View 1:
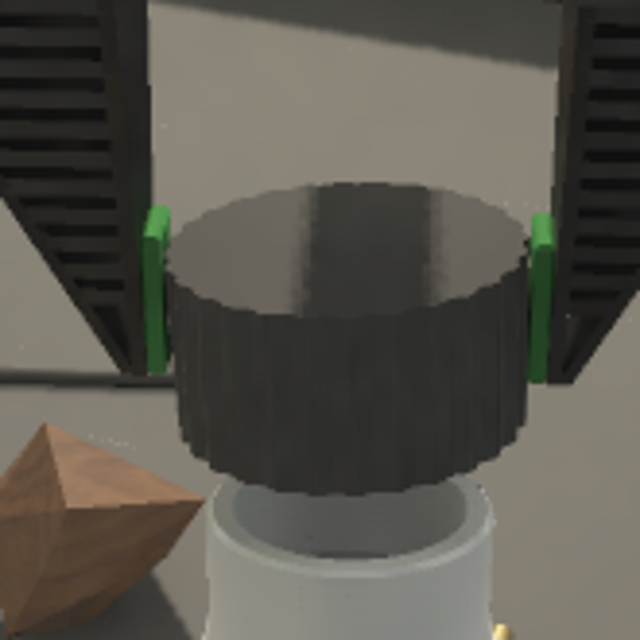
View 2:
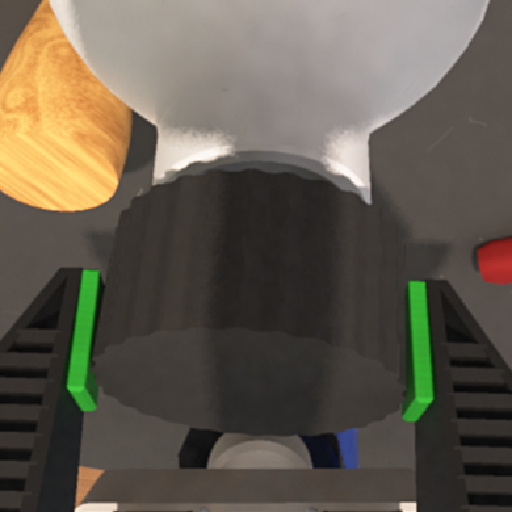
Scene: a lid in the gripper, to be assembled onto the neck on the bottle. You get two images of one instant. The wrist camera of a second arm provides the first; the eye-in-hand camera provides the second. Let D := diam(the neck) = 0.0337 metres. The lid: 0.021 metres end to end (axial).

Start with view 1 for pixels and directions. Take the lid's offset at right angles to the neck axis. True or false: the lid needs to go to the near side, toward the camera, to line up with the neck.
True
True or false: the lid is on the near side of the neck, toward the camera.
False
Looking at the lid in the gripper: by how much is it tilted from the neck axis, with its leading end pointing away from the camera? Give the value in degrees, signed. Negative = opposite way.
2
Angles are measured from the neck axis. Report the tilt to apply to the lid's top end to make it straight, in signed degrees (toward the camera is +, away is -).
-2°
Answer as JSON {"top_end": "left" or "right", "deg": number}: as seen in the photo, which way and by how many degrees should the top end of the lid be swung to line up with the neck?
{"top_end": "right", "deg": 3}
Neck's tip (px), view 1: (350, 504)
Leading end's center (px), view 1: (352, 414)
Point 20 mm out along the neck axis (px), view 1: (352, 344)
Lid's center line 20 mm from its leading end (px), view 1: (345, 251)
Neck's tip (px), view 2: (260, 215)
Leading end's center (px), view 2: (259, 250)
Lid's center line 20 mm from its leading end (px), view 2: (248, 385)
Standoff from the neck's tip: 9.2 mm
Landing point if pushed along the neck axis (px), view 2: (261, 197)
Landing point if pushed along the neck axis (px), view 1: (351, 486)
